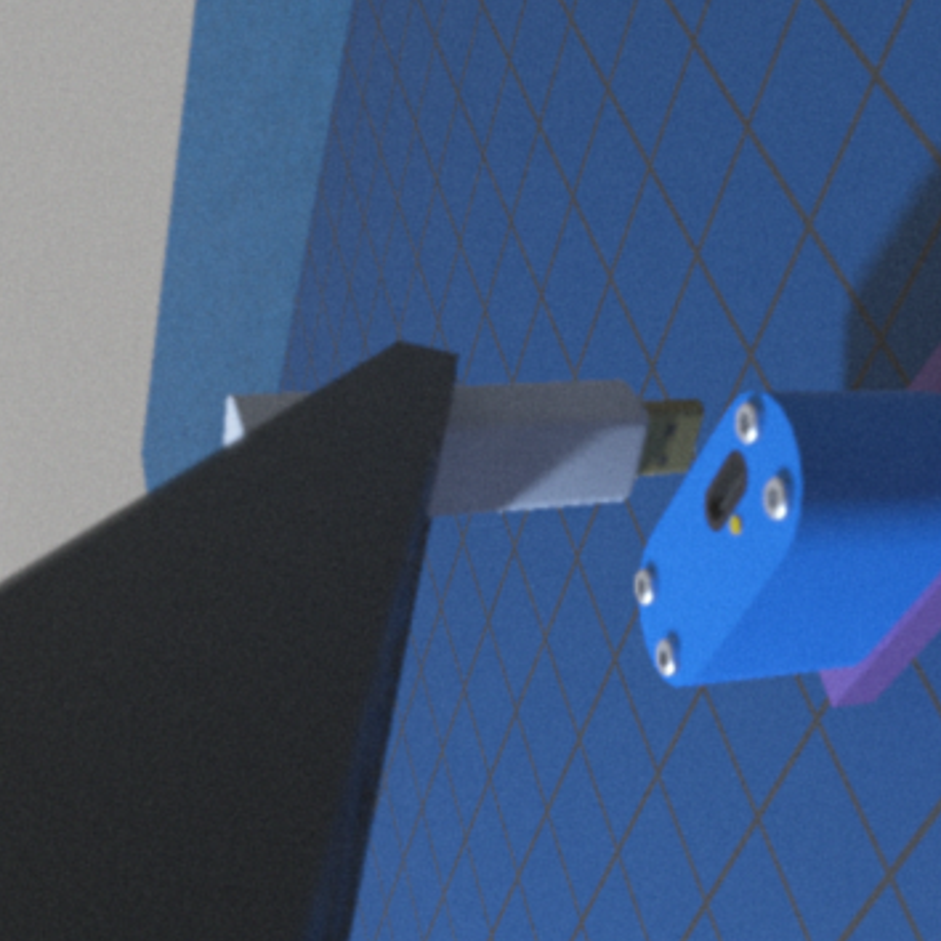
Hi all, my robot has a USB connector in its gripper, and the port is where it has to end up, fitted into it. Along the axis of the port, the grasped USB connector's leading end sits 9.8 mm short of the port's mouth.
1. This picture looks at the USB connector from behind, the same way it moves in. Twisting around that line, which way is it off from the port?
Counterclockwise.
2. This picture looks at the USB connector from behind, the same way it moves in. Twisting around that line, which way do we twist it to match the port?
Clockwise.
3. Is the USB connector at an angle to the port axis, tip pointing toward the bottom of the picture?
No
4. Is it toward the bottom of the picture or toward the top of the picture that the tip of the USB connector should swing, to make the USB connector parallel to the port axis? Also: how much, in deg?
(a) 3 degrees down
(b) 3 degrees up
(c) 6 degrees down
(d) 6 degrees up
a
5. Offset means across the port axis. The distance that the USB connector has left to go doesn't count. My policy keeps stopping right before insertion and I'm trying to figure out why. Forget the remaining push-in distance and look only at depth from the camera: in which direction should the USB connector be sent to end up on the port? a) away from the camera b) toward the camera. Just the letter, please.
a
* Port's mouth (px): (725, 491)
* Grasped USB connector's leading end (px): (692, 435)
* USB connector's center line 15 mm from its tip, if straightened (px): (546, 437)
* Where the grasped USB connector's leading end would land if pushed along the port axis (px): (780, 434)
